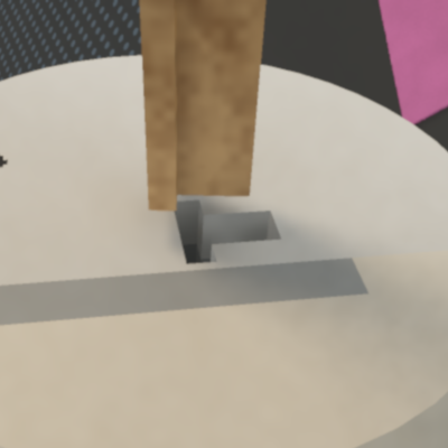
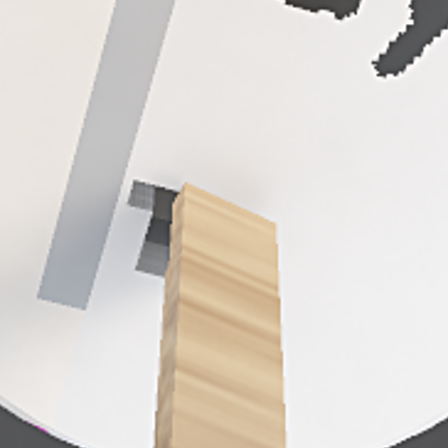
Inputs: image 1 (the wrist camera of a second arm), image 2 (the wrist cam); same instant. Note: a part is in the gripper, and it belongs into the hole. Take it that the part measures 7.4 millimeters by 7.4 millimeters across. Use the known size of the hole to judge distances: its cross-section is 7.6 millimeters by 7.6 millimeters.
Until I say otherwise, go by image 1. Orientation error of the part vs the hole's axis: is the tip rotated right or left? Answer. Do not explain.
Right
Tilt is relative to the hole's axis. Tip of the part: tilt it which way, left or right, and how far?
2° to the left
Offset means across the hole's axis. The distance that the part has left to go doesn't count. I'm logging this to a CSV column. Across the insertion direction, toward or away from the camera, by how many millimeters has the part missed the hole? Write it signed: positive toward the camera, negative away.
-2
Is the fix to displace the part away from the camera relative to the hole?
No
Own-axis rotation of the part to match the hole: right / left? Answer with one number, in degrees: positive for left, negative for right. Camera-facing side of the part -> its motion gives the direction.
-11
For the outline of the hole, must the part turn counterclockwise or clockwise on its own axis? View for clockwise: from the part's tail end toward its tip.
Counterclockwise
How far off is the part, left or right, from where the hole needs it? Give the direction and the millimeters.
2 mm left
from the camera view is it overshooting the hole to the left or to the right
to the left
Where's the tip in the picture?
(200, 184)
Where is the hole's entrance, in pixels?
(227, 227)
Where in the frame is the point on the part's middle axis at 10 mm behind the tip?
(203, 58)
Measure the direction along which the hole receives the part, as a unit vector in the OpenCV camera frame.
[-0.04, 0.69, 0.73]
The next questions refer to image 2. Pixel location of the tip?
(208, 240)
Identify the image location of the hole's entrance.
(170, 235)
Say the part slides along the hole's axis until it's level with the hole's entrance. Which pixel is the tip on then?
(208, 223)
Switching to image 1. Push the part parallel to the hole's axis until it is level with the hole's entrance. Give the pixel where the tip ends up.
(199, 210)
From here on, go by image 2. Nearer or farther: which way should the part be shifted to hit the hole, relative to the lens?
Farther
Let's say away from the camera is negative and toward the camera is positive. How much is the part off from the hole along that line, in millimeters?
+1 mm
